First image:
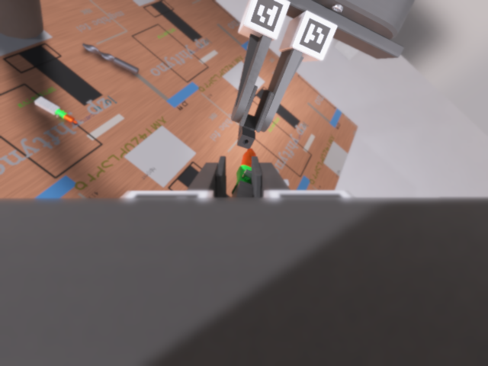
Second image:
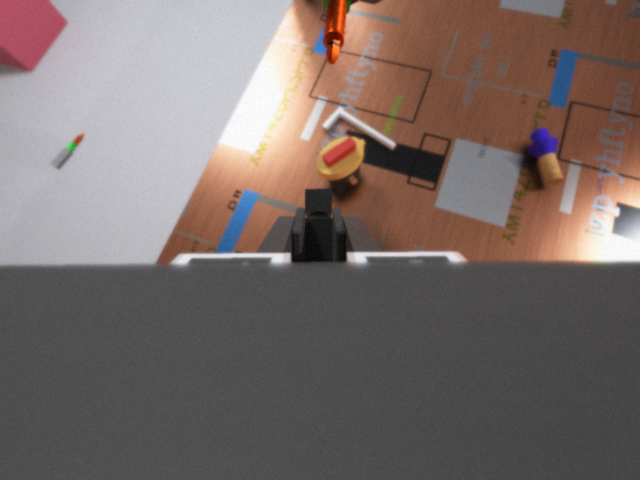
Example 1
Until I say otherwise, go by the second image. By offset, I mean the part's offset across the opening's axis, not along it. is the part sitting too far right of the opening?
yes
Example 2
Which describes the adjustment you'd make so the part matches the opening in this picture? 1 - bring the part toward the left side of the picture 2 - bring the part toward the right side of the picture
1
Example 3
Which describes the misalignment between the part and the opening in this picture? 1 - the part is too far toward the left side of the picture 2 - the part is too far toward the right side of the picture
2
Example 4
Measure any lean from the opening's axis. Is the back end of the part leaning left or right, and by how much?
Right, 6°
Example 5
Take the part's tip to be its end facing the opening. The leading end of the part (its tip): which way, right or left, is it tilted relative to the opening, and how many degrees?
Left, 6°
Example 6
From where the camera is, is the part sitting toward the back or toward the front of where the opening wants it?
front
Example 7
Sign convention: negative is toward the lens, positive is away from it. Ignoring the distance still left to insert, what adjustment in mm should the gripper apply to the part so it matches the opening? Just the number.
18
